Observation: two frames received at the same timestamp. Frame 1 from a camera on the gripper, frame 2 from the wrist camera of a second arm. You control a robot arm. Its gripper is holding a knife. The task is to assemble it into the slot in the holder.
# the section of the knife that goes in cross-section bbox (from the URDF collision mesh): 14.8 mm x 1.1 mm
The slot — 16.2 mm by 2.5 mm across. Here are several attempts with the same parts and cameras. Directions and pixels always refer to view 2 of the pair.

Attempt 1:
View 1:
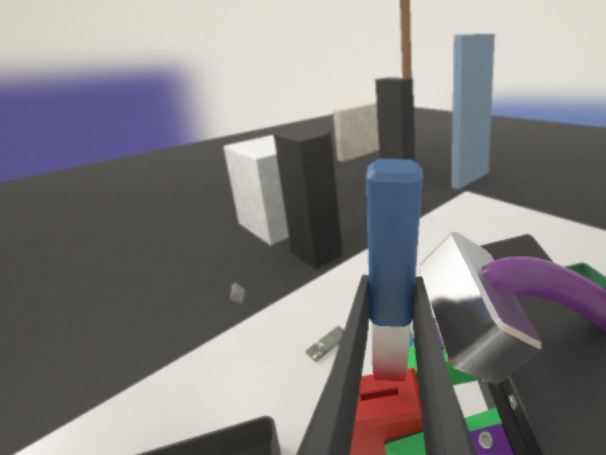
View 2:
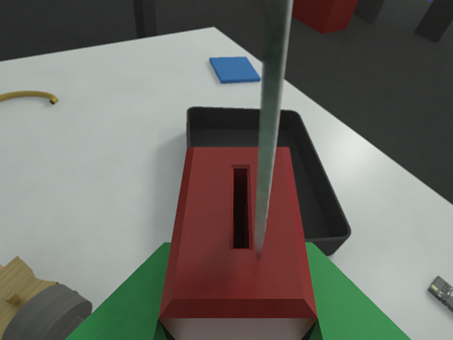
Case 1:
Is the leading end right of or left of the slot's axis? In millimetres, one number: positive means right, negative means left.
3.8

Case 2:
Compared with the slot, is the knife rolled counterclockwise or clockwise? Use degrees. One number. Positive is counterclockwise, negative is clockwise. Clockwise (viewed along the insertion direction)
-10

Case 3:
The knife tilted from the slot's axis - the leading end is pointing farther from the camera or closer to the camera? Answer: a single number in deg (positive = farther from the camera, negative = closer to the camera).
2

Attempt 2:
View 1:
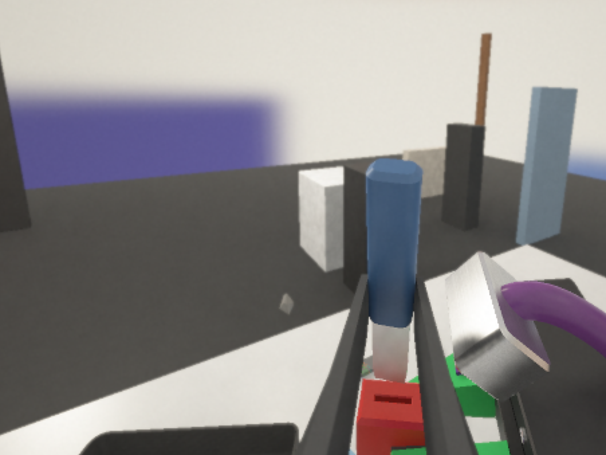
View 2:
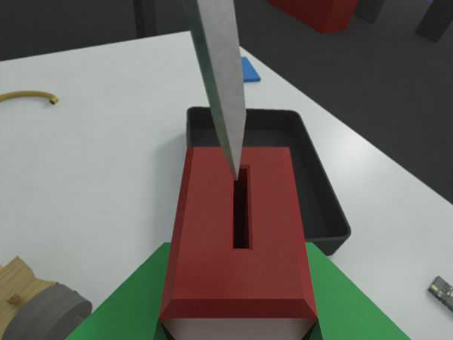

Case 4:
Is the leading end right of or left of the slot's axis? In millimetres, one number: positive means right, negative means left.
-0.1

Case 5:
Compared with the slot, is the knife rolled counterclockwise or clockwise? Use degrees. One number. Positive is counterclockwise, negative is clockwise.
-6

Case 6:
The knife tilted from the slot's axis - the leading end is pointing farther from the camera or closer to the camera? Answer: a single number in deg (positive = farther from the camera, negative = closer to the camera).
1

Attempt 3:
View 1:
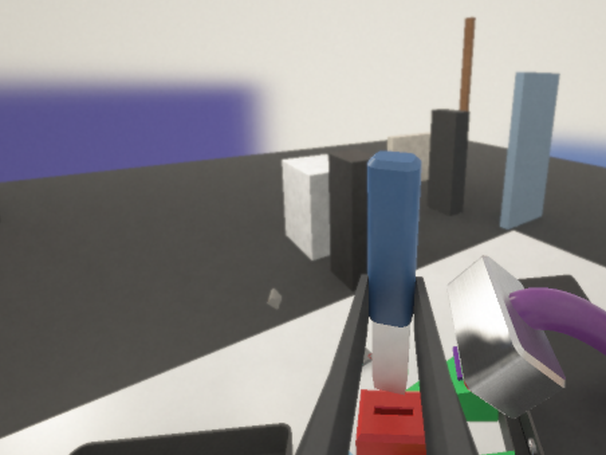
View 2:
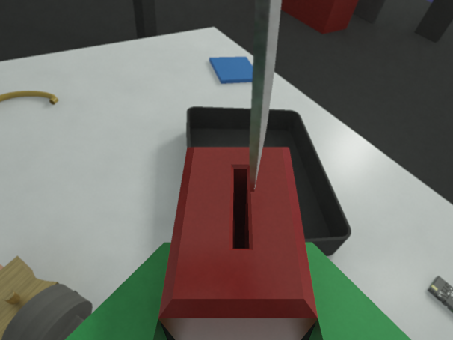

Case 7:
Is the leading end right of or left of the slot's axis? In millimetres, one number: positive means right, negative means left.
2.6

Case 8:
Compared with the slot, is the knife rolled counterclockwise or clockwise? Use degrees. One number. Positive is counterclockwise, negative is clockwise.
-11

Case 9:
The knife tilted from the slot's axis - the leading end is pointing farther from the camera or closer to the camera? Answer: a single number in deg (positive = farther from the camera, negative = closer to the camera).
0

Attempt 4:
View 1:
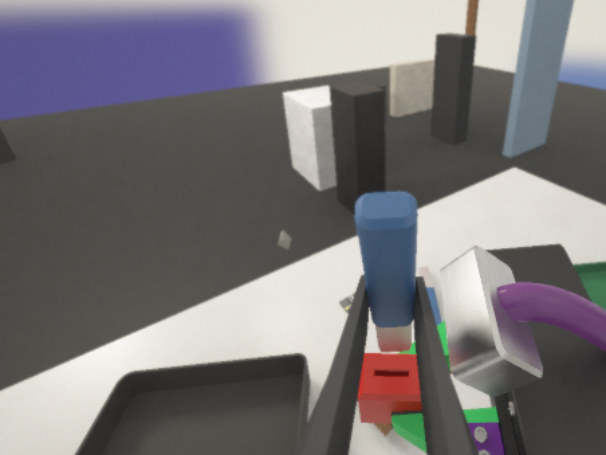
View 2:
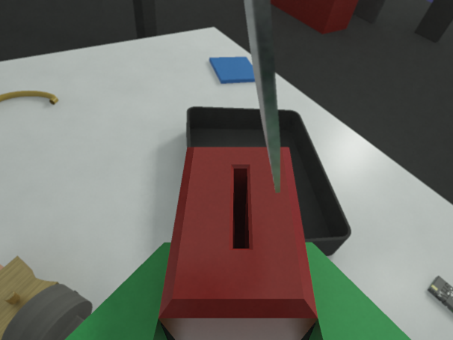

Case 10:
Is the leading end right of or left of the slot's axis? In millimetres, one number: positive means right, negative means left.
3.8

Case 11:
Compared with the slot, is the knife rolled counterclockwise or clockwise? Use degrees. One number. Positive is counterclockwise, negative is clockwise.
4

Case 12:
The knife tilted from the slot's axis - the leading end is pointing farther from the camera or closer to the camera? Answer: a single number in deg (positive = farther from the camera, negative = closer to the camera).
-1

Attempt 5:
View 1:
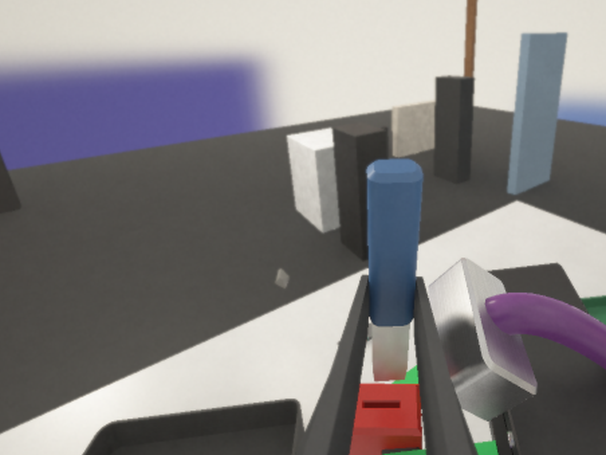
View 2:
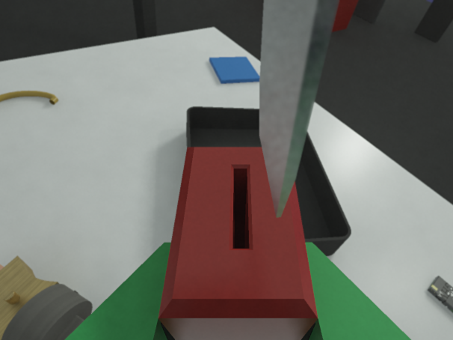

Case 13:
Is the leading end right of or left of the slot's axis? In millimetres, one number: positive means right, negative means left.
3.8

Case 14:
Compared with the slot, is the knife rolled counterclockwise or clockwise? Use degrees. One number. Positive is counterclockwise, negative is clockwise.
5

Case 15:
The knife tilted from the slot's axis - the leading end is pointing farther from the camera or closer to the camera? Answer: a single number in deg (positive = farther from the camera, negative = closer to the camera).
3

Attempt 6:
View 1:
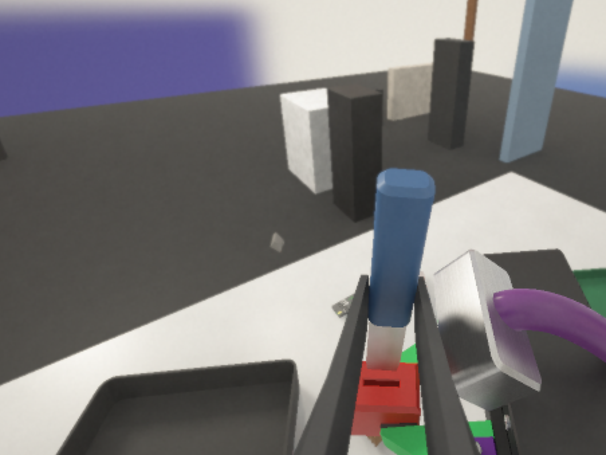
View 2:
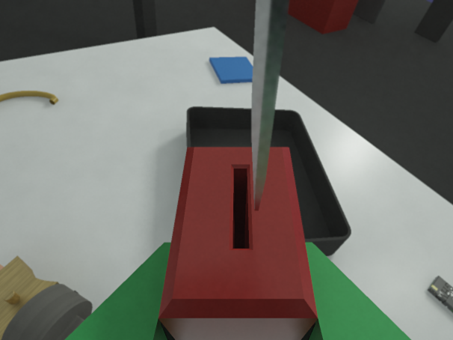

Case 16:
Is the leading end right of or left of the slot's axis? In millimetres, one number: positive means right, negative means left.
2.0

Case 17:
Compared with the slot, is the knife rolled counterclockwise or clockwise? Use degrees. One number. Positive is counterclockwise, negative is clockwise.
0

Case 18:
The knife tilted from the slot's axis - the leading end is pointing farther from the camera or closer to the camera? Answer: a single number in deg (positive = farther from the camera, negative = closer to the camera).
4
